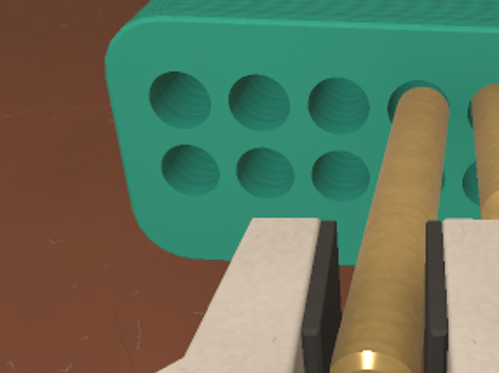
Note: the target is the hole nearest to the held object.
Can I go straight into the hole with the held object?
Not yet. Swing the held object's back end 3° right, pivoting on its leading end. Move the held object 0.8 mm left. Then guide it straight in.
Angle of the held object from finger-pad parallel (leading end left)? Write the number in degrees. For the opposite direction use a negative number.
-5
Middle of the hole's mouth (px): (418, 109)
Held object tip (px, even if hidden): (423, 108)
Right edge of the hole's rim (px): (449, 111)
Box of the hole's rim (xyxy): [387, 80, 449, 137]
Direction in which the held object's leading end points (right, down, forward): [0.10, -0.55, 0.83]
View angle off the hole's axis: 24°
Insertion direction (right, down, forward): [0.04, -0.55, 0.83]
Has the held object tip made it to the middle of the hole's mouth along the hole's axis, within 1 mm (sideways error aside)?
Yes
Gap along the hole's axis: 0.3 mm
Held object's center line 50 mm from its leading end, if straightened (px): (416, 278)
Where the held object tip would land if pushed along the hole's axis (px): (423, 108)
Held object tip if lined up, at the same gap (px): (418, 110)
